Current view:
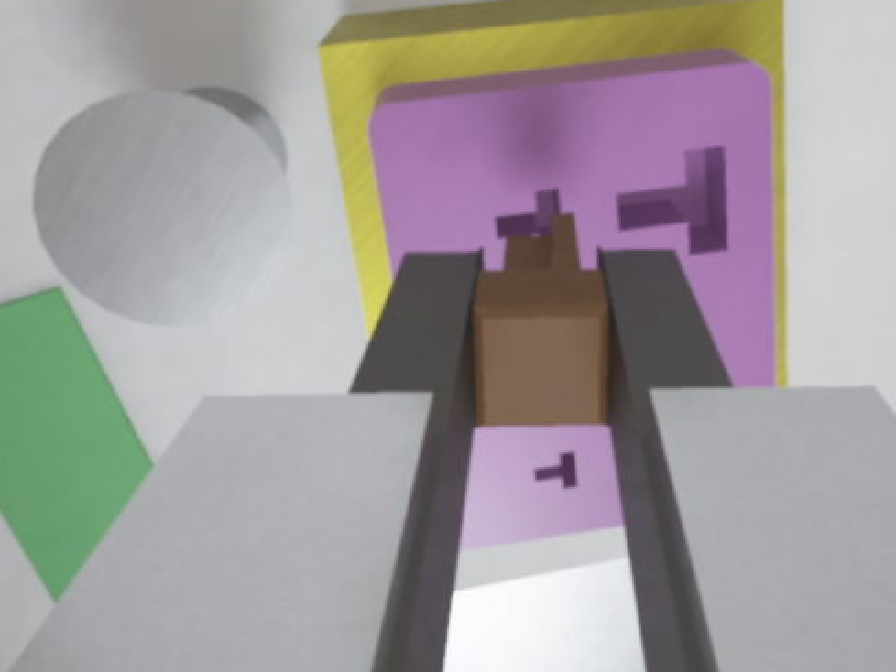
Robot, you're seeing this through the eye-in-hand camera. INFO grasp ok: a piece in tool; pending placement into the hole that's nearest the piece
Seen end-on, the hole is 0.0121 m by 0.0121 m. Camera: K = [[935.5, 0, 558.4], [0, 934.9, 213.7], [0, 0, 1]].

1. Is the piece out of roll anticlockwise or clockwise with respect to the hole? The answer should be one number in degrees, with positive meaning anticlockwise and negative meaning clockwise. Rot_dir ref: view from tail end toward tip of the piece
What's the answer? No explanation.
-5
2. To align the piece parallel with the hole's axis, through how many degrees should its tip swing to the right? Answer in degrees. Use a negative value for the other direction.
-5
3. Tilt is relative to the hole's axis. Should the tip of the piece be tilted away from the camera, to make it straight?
No
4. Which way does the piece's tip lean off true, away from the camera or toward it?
Away
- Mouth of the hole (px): (528, 223)
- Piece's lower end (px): (540, 245)
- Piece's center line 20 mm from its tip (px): (540, 288)
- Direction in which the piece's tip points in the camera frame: [-0.02, -0.29, 0.96]
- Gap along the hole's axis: 11.9 mm
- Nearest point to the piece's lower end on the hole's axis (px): (535, 246)
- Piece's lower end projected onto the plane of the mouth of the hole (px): (533, 222)
